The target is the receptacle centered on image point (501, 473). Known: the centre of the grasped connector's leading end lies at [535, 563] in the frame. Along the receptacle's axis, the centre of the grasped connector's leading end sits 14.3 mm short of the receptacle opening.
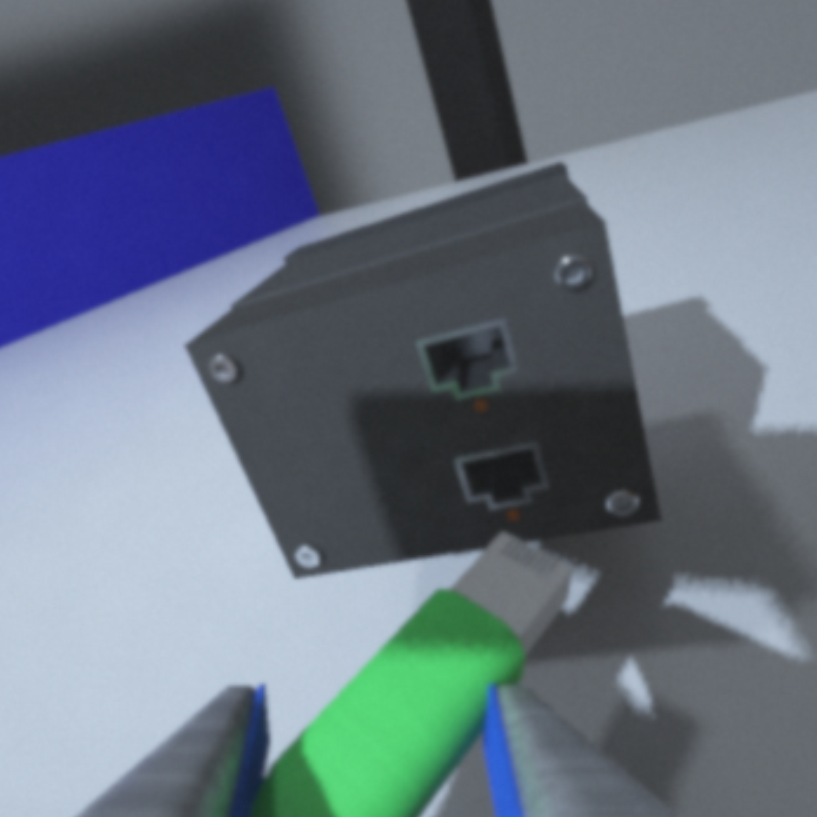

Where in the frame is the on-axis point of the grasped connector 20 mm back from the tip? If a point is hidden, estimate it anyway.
[456, 657]
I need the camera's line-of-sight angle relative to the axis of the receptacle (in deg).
31
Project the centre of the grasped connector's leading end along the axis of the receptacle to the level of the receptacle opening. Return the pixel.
[530, 508]
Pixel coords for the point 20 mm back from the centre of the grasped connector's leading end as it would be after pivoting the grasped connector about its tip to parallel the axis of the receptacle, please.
[546, 670]
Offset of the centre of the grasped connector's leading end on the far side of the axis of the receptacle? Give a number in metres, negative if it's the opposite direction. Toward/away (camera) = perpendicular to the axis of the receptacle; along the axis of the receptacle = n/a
+0.0072
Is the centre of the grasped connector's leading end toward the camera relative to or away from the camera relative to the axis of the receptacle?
away
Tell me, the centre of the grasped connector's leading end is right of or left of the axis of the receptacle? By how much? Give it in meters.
0.0045 m right
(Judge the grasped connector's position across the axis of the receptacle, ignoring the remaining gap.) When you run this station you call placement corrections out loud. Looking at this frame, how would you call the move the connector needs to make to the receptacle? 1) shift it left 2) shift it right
1
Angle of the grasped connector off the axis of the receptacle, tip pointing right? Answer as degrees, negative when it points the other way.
+34
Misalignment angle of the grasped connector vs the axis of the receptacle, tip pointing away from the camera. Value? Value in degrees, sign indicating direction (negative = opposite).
-7
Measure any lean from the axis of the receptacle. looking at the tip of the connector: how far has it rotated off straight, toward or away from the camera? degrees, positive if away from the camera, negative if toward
-7°
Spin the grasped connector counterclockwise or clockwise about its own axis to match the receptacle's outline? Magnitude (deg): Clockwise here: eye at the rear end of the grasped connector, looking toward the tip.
18 degrees counterclockwise
